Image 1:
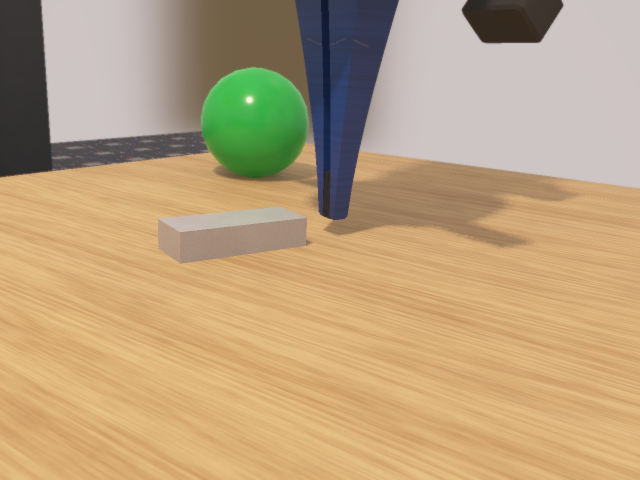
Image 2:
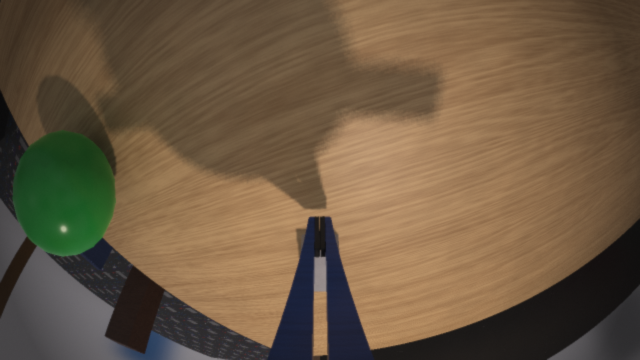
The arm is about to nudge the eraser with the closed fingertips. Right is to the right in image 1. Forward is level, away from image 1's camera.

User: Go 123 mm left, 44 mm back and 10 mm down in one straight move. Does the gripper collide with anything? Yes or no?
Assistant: Yes
